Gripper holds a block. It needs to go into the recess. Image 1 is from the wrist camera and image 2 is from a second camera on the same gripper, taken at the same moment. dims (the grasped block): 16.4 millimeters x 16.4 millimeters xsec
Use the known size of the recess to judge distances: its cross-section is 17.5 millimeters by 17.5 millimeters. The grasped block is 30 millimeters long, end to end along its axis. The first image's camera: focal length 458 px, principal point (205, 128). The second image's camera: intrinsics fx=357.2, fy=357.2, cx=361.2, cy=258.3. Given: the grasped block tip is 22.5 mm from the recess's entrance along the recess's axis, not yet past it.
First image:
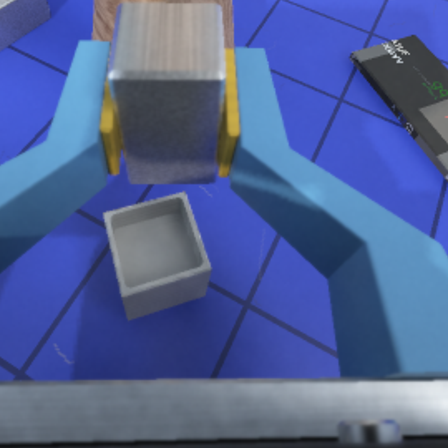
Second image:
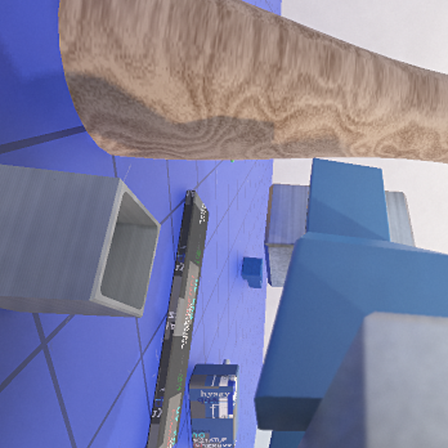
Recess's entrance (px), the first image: (155, 239)
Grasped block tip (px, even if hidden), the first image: (173, 150)
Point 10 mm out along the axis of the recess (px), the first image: (155, 221)
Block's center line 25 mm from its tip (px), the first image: (169, 57)
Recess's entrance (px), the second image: (133, 255)
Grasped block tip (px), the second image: (268, 236)
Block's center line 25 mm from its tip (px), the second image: (382, 240)
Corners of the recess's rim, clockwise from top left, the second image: (124, 188), (158, 227), (141, 310), (98, 293)
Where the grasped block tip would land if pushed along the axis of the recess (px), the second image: (154, 225)
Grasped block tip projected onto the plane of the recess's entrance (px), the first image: (172, 201)

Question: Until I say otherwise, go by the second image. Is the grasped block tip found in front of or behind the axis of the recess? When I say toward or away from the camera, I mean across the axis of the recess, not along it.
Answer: Behind

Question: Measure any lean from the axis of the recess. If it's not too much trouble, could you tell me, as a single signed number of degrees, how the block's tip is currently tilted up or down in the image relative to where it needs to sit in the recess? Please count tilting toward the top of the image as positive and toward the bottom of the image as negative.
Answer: -3°

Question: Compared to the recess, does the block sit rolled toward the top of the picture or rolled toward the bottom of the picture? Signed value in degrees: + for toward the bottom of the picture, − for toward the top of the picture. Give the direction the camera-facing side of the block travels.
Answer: -17

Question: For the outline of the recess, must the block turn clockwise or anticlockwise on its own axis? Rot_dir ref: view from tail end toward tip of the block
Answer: Anticlockwise

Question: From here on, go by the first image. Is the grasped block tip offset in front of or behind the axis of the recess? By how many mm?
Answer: Behind, 9 mm
